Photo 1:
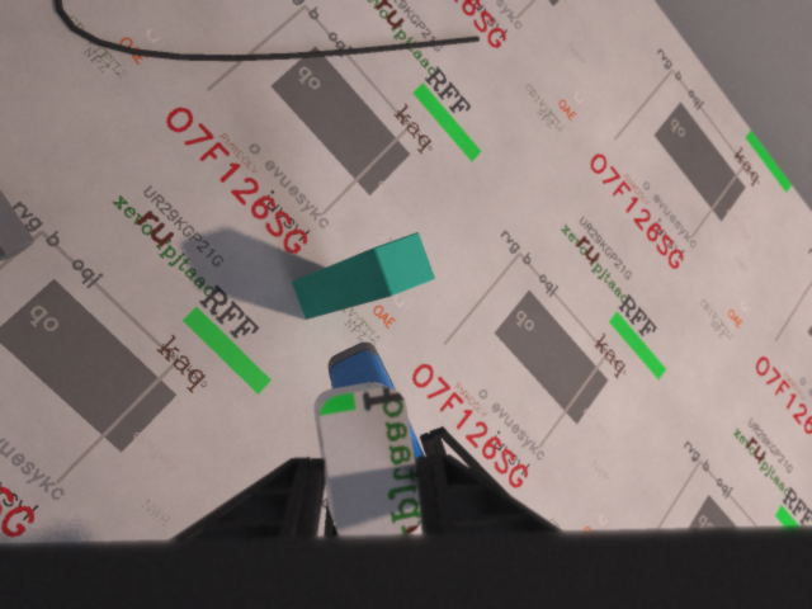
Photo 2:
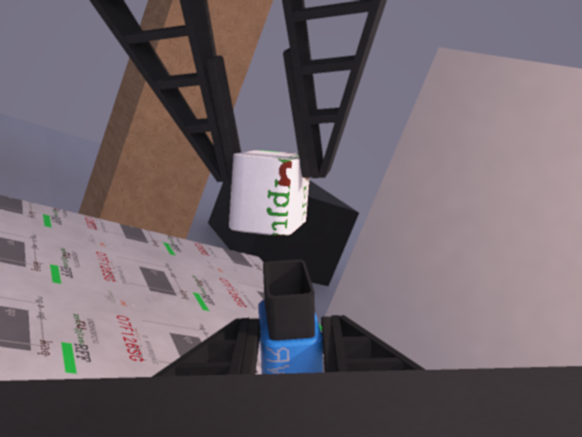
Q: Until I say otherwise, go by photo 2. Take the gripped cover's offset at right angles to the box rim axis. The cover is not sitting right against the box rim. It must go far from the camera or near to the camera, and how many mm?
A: Near to the camera, by 8 mm.
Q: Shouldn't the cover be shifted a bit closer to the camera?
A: Yes
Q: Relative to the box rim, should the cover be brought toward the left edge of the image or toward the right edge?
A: It should be brought toward the right edge.
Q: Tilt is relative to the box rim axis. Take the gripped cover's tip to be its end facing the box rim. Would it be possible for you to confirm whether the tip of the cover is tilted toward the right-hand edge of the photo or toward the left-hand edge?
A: It is tilted toward the left-hand edge.
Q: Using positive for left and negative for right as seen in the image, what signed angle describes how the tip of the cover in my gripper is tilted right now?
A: 6°
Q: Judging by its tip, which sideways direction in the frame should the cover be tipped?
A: Right
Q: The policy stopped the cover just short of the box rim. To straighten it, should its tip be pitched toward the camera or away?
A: Its tip should be pitched away from the camera.
